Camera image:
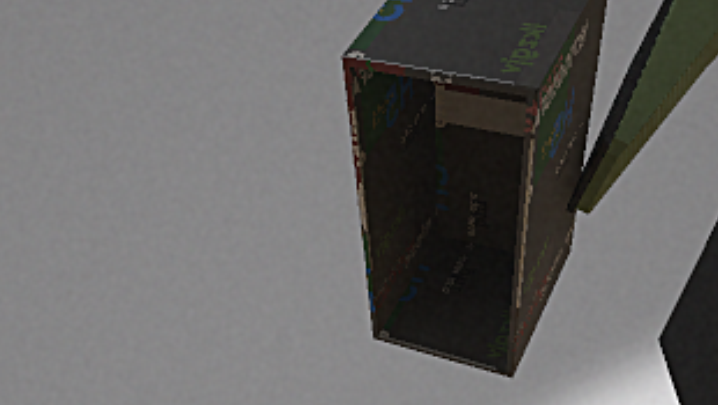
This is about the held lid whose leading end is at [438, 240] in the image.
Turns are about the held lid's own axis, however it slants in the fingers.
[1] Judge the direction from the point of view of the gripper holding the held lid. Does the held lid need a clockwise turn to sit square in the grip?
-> no
